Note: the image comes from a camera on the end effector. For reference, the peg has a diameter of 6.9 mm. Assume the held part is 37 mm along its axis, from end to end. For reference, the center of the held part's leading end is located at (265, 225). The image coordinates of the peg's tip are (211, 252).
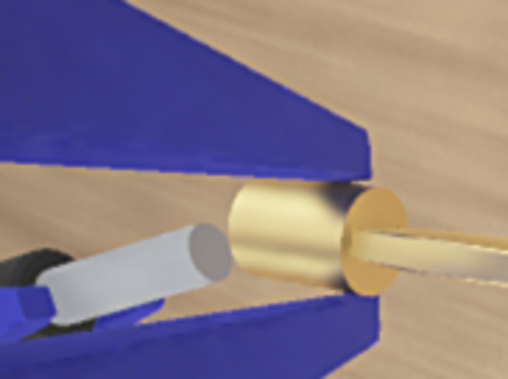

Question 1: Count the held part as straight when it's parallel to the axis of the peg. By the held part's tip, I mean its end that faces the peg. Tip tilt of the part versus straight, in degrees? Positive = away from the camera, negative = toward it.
+9°

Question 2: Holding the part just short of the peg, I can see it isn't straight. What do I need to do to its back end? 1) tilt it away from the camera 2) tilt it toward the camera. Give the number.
1

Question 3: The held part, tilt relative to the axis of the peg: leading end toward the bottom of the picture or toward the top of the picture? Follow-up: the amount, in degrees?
Up, 20°

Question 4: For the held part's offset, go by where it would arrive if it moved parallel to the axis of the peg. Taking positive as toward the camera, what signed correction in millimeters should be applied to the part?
-3.3 mm

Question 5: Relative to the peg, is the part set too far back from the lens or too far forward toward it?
Too far forward toward the lens, 3.3 mm.

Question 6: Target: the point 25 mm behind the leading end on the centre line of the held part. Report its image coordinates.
(467, 255)

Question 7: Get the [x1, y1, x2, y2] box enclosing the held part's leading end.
[226, 173, 301, 276]

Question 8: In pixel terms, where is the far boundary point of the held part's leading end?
(301, 217)

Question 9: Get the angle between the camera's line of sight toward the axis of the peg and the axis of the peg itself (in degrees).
51°

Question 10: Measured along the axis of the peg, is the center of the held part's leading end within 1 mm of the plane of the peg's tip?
No

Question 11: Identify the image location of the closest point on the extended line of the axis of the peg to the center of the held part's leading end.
(287, 229)

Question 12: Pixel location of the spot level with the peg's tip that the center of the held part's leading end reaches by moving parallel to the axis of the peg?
(188, 248)
